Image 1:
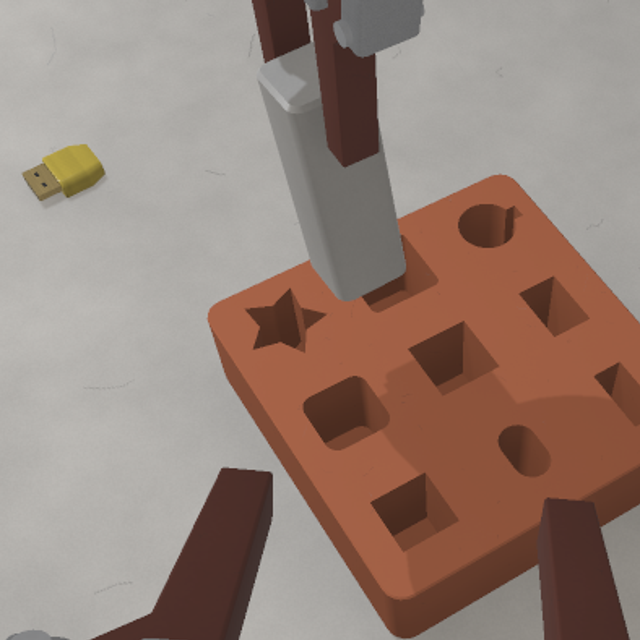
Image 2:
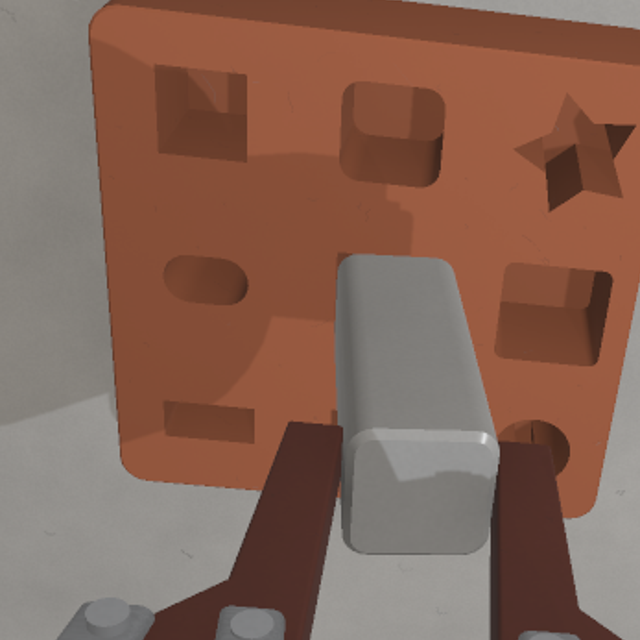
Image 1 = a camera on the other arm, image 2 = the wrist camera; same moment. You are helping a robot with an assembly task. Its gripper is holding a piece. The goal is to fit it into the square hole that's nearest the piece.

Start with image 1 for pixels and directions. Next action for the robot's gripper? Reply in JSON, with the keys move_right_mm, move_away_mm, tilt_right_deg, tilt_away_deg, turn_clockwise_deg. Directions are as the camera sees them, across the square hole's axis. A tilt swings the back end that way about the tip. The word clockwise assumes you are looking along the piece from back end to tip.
{"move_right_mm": -8.9, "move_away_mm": -9.4, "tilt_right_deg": 5, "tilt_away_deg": -6, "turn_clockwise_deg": 0}
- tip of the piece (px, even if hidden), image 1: (359, 267)
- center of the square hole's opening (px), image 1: (346, 412)
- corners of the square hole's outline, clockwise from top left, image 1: (297, 402), (359, 371), (395, 422), (332, 455)
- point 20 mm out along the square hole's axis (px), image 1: (340, 375)
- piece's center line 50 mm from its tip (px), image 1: (321, 109)
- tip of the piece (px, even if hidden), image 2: (393, 307)
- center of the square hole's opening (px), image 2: (391, 135)
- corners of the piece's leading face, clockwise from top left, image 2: (344, 256), (449, 262), (440, 354), (339, 350)
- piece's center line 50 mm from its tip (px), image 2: (414, 458)
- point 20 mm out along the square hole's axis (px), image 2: (384, 169)
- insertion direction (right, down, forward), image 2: [-0.01, -0.55, 0.84]
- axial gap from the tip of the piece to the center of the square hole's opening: 54.9 mm
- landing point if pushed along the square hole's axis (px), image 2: (411, 191)
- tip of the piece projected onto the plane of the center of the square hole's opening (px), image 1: (372, 383)
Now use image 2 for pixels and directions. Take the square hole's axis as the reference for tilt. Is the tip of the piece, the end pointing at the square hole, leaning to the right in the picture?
No
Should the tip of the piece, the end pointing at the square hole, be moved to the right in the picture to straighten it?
Yes
